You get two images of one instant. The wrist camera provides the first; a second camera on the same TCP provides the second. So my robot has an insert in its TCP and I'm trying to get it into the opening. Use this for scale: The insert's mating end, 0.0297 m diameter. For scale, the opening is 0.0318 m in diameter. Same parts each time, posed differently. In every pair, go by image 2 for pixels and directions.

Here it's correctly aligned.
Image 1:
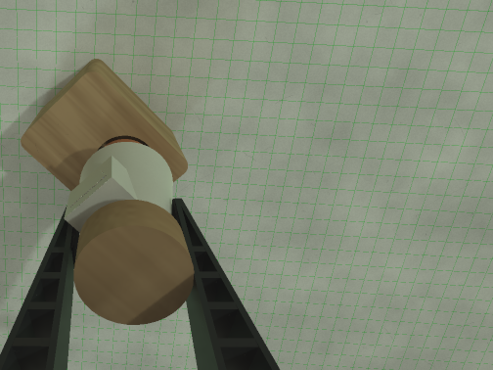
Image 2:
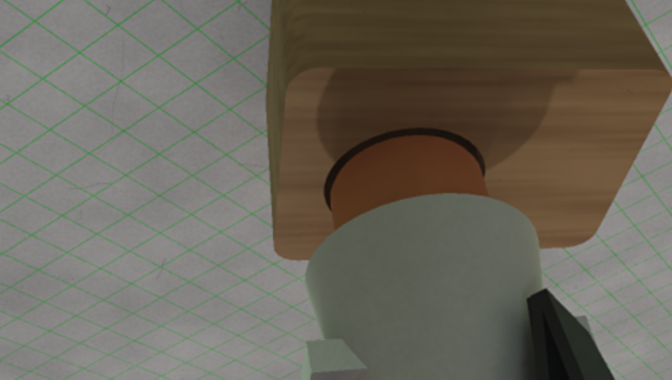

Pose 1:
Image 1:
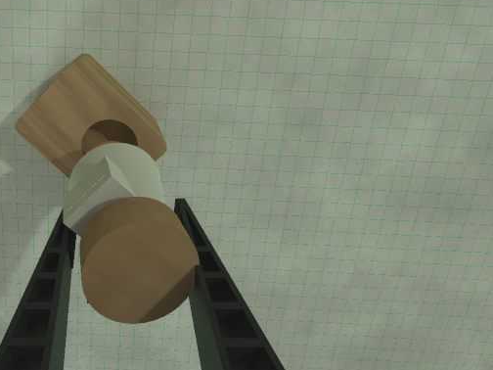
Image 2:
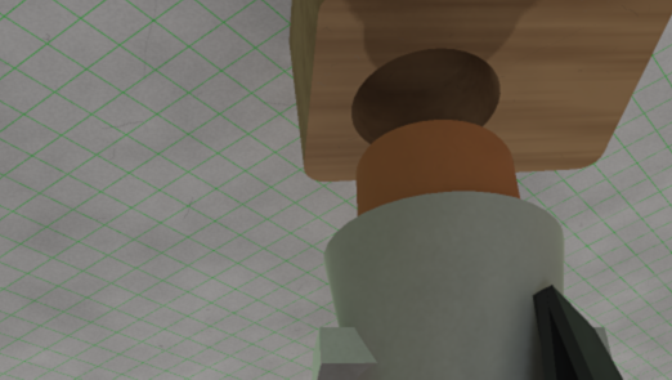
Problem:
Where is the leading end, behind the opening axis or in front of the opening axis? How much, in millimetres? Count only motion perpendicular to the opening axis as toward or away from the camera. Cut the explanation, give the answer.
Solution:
in front, 3 mm

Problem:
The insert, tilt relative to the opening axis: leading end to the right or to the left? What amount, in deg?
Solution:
right, 7 deg

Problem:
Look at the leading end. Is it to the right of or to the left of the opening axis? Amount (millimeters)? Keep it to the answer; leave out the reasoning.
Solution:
left, 2 mm

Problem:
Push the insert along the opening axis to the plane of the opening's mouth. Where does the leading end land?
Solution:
(415, 96)

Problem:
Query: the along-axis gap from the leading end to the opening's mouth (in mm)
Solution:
18 mm

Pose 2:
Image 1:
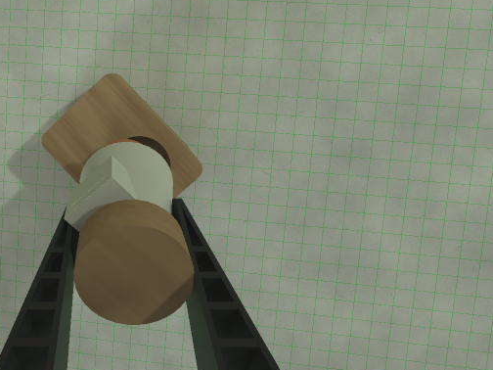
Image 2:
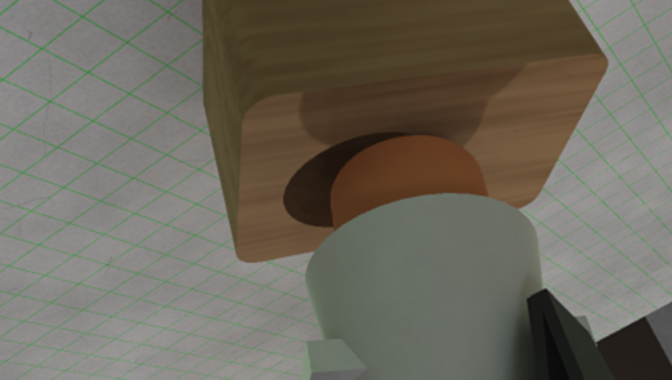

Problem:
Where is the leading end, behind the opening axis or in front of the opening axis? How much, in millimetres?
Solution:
in front, 2 mm

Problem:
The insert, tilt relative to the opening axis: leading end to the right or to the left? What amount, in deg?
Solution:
right, 8 deg

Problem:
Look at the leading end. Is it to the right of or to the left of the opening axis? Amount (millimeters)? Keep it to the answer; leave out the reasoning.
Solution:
right, 8 mm

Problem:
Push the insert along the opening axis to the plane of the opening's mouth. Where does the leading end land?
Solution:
(397, 164)

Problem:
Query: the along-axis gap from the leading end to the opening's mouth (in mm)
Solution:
5 mm

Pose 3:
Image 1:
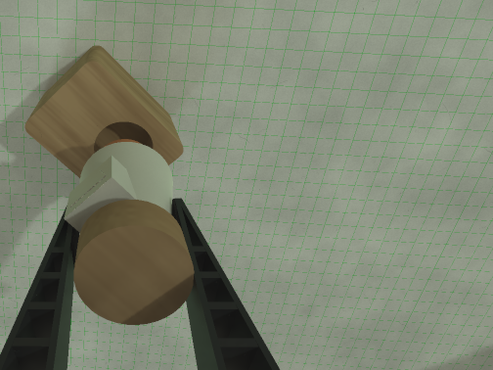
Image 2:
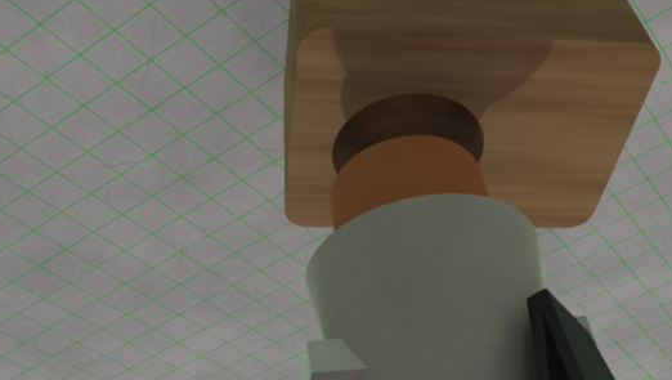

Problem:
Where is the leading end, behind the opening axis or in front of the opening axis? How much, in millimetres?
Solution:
in front, 3 mm

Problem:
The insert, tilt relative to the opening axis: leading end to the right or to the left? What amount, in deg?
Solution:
left, 2 deg

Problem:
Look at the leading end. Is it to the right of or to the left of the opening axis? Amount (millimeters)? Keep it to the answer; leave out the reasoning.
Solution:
left, 2 mm

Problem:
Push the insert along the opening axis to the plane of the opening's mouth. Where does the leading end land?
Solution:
(398, 144)

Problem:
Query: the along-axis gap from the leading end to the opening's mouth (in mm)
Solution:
11 mm

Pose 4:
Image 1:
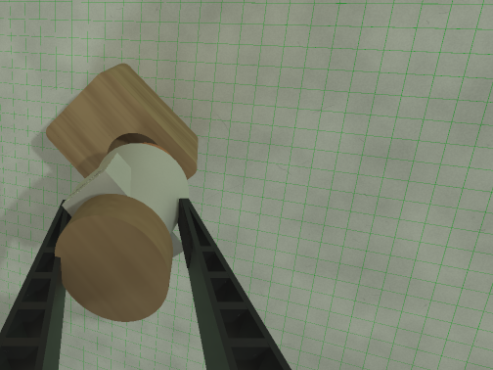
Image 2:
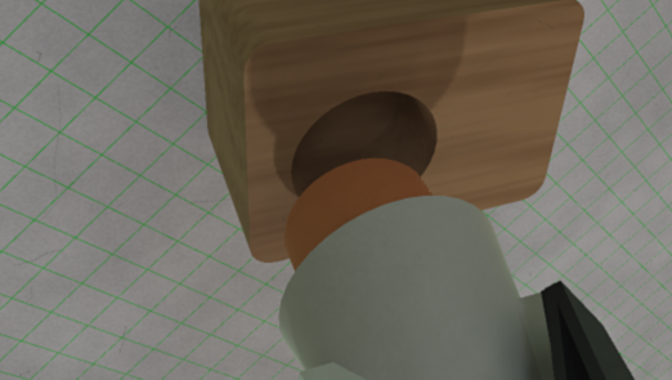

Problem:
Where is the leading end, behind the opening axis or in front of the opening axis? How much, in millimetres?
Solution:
behind, 3 mm

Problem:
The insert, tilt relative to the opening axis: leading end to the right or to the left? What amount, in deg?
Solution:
0 deg

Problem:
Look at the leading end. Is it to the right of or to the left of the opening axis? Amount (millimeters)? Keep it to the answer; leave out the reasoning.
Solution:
left, 8 mm

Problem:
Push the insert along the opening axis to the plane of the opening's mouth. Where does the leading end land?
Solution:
(339, 185)

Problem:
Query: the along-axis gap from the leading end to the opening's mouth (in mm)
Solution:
9 mm
